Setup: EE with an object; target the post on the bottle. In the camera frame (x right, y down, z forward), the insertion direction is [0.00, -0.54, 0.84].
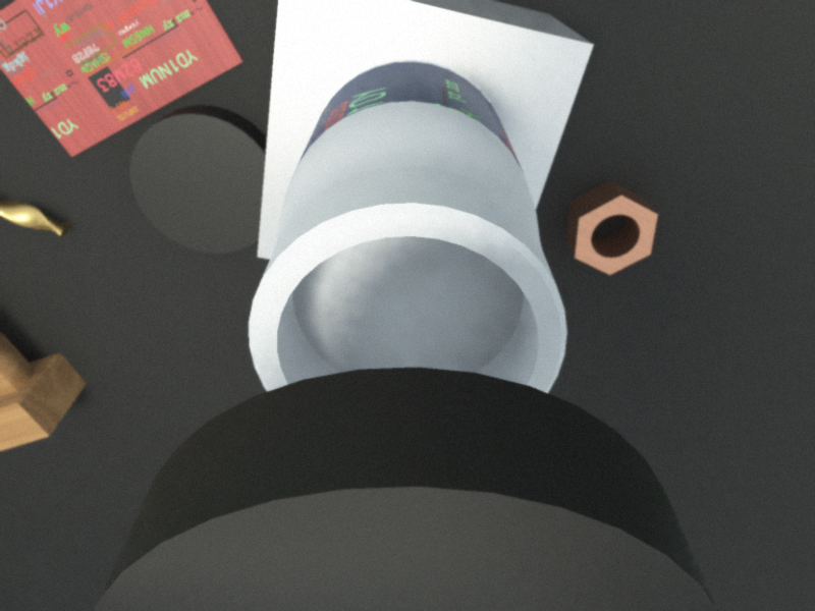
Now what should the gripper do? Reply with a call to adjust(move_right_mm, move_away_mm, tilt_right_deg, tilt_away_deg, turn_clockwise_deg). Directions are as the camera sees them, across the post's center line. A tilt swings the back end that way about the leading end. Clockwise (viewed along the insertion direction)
adjust(-0.1, 0.0, 0, 0, 0)
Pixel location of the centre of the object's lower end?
(406, 569)
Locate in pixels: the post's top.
(407, 353)
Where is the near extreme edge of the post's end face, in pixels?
(408, 213)
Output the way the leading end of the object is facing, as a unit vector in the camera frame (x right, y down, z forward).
[0.00, -0.54, 0.84]
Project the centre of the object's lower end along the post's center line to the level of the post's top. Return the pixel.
(407, 353)
